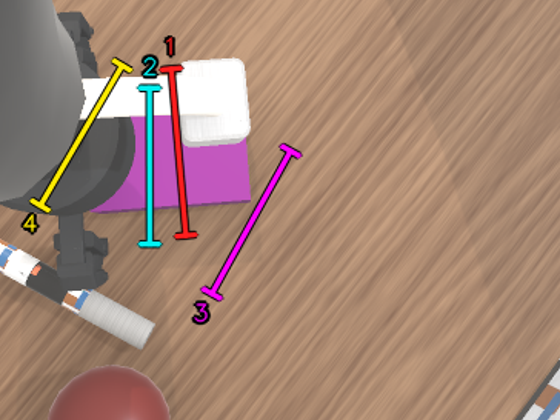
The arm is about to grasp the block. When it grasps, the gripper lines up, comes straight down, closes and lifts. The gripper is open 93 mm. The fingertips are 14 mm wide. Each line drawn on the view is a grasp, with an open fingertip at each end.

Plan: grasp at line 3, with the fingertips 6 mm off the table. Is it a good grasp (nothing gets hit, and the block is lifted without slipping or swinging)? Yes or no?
No
